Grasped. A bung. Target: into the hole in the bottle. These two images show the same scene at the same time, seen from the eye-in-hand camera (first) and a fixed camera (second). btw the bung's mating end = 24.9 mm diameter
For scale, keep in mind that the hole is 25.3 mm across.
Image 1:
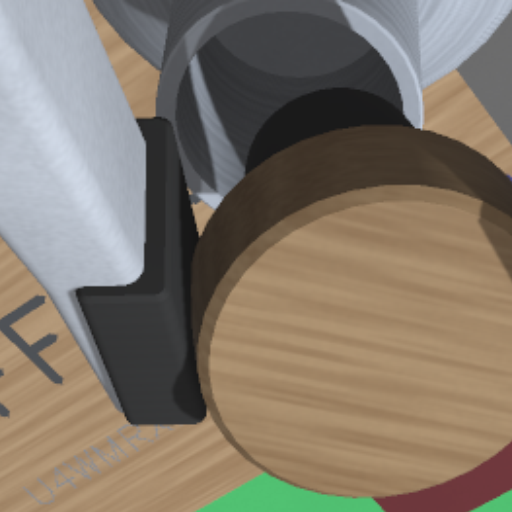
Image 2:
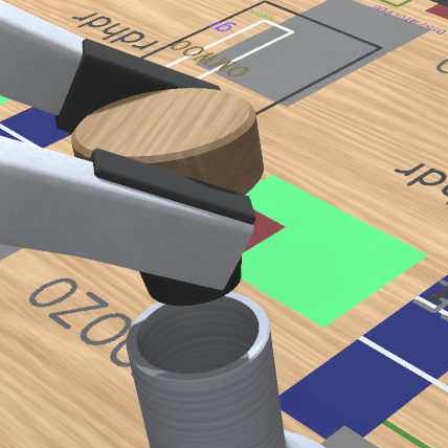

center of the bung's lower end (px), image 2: [194, 281]
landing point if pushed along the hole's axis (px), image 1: [335, 127]
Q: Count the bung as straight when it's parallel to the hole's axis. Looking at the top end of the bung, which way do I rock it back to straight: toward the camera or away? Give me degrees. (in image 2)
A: Toward the camera, 8°
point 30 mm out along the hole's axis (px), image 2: [176, 212]
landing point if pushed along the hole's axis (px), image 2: [200, 316]
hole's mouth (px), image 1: [289, 119]
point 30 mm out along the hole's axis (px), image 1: [281, 268]
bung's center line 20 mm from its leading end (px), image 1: [361, 269]
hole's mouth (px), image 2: [198, 332]
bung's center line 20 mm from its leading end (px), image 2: [177, 193]
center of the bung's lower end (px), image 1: [334, 170]
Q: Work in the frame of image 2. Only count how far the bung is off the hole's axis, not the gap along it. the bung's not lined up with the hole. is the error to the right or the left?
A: to the right
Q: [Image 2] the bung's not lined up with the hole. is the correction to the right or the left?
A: to the left
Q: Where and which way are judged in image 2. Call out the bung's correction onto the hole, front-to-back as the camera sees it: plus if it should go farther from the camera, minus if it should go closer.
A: -5.0 mm
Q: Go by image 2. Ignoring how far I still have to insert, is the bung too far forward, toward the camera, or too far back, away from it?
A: It's too far back.
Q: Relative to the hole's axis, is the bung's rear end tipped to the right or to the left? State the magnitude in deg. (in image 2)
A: 1° left
